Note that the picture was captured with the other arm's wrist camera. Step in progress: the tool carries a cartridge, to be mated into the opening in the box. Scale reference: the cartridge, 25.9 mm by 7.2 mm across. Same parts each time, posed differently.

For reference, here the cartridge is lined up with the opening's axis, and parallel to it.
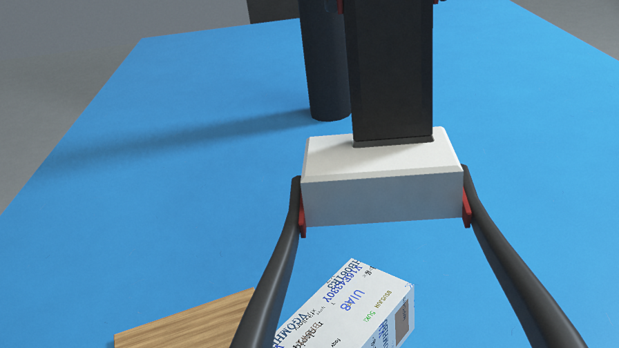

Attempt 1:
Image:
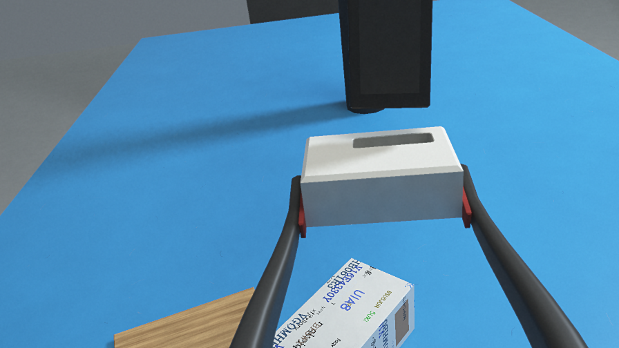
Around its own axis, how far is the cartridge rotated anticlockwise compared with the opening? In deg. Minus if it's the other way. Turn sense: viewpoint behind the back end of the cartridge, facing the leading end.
-5
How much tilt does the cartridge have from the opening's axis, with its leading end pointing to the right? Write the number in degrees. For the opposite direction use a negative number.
-2
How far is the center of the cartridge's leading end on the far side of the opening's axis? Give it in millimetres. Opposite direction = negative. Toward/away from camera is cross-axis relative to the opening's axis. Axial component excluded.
4.0
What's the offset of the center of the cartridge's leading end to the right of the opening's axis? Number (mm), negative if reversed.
-0.4
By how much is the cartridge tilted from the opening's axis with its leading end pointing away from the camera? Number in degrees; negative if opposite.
-10
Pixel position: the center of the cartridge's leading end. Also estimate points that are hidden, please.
[389, 106]

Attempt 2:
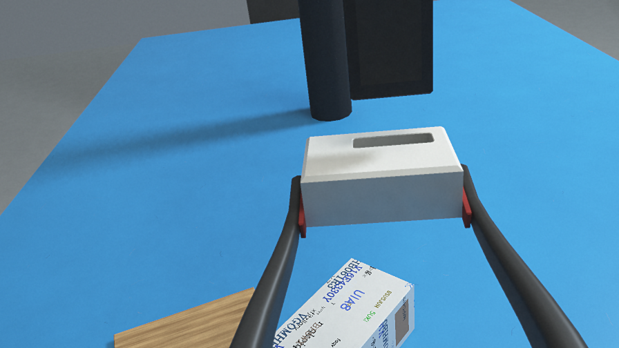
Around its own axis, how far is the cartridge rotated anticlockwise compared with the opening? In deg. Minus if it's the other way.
0
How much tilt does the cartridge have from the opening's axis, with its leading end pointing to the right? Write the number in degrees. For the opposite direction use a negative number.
0
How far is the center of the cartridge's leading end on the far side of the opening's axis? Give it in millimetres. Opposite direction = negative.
0.1
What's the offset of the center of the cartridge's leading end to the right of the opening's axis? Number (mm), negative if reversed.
0.1
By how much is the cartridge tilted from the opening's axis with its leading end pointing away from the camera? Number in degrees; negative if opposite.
0
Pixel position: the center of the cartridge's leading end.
[390, 94]

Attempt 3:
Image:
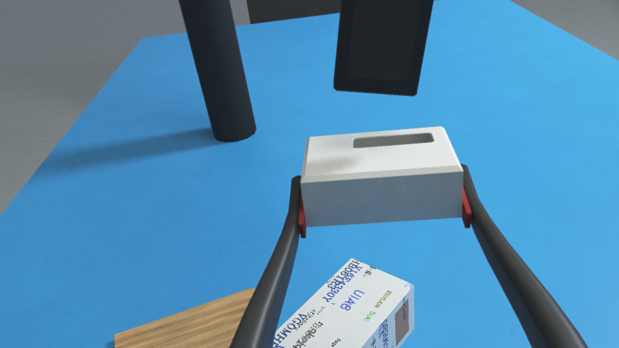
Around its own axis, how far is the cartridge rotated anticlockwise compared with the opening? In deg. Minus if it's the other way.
2
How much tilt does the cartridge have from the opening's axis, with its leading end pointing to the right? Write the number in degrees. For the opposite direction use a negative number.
-10
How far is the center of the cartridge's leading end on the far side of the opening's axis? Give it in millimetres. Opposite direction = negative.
-2.6
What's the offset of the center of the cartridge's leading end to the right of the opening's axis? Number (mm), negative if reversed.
-5.1
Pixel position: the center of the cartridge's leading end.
[374, 90]

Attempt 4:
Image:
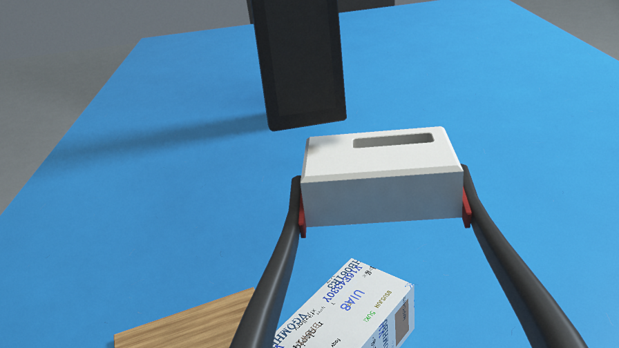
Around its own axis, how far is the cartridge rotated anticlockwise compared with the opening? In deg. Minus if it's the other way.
14
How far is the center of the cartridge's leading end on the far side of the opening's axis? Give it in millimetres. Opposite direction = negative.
0.8
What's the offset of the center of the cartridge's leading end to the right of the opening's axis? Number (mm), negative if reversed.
-27.7
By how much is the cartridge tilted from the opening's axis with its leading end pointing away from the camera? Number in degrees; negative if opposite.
-5
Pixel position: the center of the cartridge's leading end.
[307, 123]

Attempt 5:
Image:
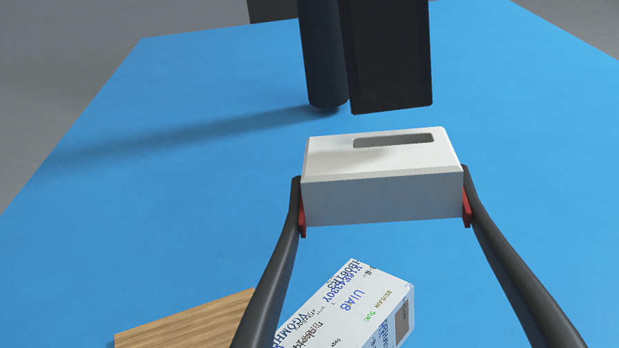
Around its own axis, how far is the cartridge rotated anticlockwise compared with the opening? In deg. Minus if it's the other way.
0
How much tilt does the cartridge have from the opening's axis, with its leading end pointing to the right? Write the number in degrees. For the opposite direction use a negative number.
2
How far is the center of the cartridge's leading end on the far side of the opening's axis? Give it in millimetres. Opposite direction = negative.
0.0
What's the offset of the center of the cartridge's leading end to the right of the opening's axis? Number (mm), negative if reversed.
0.0
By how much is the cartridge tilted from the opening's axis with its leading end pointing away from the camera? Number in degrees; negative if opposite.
0
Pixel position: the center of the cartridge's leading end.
[391, 107]

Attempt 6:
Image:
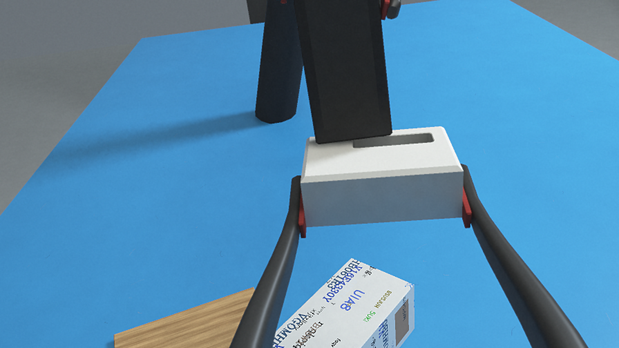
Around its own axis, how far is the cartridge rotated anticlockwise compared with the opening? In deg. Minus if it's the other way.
0
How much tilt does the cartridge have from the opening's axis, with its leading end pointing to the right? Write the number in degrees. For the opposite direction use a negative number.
3
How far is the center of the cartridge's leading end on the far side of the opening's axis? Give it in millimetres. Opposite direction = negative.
2.2
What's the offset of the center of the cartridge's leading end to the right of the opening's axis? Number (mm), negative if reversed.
-12.7
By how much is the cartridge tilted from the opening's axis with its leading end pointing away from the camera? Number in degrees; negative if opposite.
-5
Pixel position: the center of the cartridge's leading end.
[354, 137]
